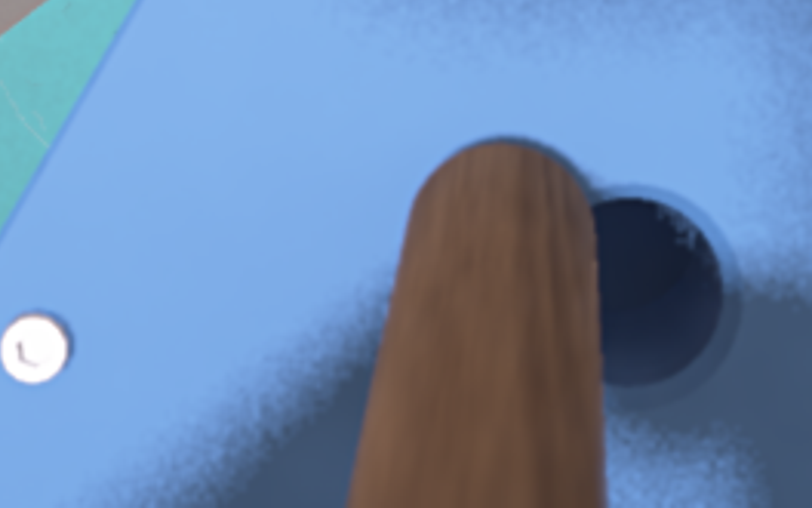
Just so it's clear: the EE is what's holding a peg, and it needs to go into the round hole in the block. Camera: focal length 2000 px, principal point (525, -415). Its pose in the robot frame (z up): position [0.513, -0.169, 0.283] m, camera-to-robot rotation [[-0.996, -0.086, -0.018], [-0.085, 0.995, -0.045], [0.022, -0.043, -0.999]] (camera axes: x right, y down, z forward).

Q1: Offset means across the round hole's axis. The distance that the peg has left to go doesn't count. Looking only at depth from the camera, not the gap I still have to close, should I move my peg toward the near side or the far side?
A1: Toward the far side.
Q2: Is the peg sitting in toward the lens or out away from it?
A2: in
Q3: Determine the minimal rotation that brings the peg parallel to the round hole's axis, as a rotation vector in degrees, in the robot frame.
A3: [5, -2, 0]
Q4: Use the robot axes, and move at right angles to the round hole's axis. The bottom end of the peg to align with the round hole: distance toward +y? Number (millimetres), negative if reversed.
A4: 4
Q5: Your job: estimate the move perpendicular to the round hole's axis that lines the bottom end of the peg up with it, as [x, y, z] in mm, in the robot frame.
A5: [-9.6, 4.1, 0.0]
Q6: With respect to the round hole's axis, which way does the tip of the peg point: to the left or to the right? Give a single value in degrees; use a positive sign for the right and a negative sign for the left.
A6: 3
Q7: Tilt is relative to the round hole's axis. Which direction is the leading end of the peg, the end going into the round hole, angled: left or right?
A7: right
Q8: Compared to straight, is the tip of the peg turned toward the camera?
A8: Yes
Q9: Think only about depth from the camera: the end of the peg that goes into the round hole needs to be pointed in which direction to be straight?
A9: Away from the camera
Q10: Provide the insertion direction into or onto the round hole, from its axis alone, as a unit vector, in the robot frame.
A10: [0.00, 0.00, -1.00]
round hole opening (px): (631, 297)
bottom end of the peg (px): (500, 236)
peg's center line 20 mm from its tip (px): (490, 361)
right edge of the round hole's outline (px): (724, 283)
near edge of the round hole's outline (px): (617, 202)
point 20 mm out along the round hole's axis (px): (656, 401)
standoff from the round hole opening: 3 mm
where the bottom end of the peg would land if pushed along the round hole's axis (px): (499, 226)
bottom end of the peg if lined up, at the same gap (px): (634, 308)
